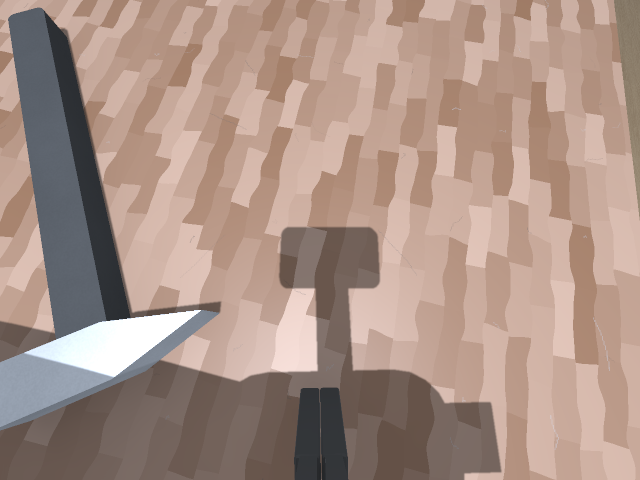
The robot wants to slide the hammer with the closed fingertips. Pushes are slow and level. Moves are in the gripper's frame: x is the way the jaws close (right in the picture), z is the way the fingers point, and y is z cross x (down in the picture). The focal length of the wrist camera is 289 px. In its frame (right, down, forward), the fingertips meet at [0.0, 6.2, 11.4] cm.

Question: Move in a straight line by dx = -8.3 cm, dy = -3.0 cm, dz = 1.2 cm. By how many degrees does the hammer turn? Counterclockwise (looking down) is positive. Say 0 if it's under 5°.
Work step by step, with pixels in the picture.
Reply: The push goes from [319, 397] to [124, 317].
In the picture, it goes mostly left.
The center of mass is at [85, 328].
The push's line passes above the center of mass.
Pushing left, above the center of mass, turns it counterclockwise.
Answer: 21

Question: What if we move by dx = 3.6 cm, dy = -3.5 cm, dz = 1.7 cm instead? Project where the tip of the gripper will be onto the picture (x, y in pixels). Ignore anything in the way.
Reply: [399, 295]

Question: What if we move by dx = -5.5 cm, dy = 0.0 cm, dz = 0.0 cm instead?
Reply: [180, 401]

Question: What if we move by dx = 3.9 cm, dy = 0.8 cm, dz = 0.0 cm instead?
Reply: [418, 414]

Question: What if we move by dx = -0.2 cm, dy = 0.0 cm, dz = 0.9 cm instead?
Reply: [314, 384]
